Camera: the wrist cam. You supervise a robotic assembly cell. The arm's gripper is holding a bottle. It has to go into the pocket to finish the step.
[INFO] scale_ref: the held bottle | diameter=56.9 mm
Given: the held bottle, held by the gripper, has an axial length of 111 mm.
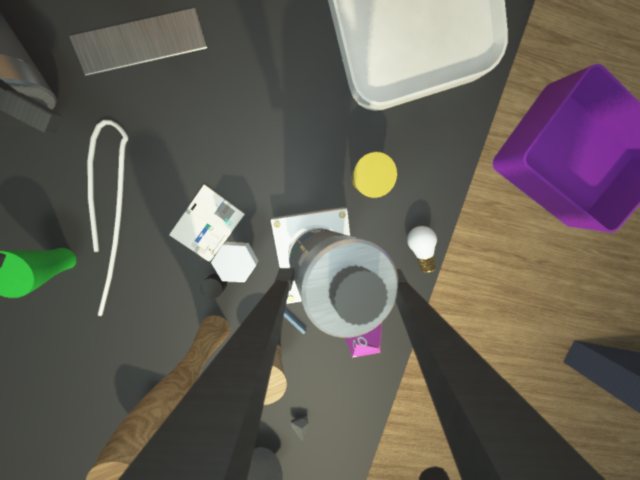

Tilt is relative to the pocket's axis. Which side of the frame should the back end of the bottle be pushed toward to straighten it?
Left
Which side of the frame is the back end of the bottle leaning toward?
Right
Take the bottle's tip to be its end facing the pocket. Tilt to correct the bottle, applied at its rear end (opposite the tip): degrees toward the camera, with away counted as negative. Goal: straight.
-4°
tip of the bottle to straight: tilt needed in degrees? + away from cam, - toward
-4°
